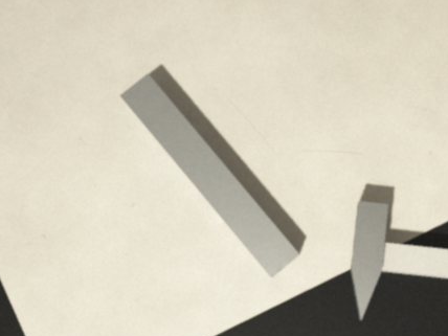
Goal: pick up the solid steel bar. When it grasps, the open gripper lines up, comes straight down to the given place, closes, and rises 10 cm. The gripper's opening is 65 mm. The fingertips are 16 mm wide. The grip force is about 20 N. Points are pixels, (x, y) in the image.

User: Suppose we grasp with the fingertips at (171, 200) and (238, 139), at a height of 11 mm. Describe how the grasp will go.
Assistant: It's held firmly, and lifts cleanly.
